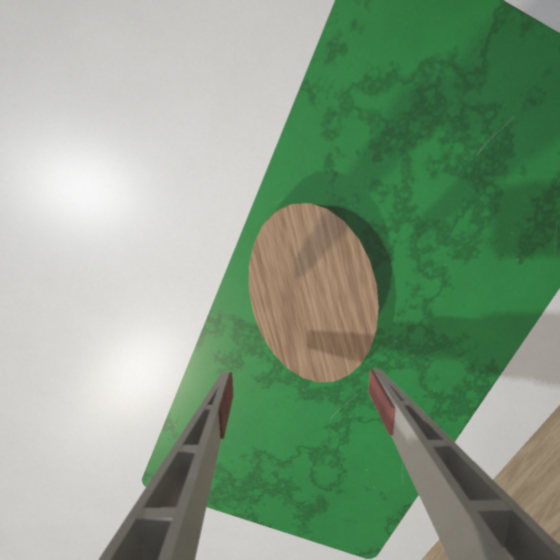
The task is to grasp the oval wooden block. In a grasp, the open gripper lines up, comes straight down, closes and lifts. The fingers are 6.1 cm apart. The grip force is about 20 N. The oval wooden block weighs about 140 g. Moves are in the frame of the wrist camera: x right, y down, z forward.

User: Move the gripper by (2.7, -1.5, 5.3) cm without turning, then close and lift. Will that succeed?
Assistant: No

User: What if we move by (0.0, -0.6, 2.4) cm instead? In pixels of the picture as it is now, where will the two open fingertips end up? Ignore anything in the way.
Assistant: (240, 356) and (355, 354)

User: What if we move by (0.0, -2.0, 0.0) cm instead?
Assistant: (233, 339) and (369, 337)

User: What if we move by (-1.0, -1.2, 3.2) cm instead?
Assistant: (224, 342) and (334, 340)

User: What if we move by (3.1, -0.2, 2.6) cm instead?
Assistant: (299, 363) and (413, 361)

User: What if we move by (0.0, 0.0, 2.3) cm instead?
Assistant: (240, 368) and (356, 366)

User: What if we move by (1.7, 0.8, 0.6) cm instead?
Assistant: (271, 396) and (401, 394)

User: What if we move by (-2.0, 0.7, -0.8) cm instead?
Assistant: (183, 407) and (328, 404)

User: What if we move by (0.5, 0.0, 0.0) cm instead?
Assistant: (243, 383) and (379, 381)
